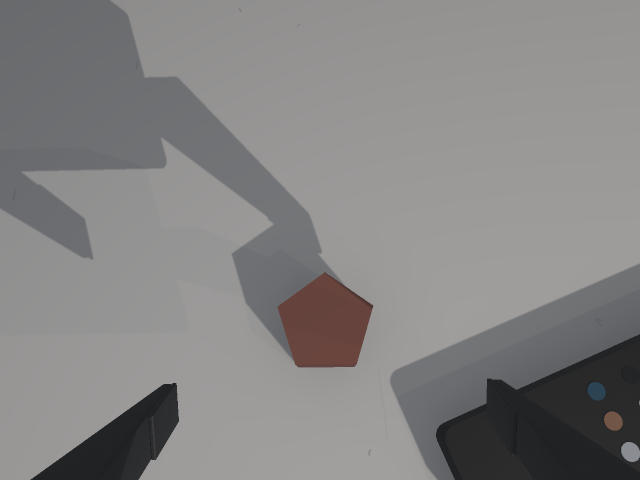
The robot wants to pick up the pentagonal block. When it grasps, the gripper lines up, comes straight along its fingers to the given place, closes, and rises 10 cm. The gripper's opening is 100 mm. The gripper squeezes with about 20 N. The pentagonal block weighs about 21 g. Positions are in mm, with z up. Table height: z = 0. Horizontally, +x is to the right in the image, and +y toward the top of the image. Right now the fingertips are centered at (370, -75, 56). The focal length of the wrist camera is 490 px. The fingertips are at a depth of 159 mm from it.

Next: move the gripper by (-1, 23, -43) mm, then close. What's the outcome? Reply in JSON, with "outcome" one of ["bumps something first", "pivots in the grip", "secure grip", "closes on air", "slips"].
{"outcome": "secure grip"}

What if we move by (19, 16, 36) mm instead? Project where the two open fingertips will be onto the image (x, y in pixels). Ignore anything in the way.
(213, 341) and (593, 335)

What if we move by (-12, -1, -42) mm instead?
(180, 402) and (426, 398)

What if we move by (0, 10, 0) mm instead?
(180, 371) and (483, 367)

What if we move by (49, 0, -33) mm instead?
(329, 400) and (589, 397)

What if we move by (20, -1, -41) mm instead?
(256, 402) and (504, 398)

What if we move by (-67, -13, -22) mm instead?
(8, 437) and (283, 433)
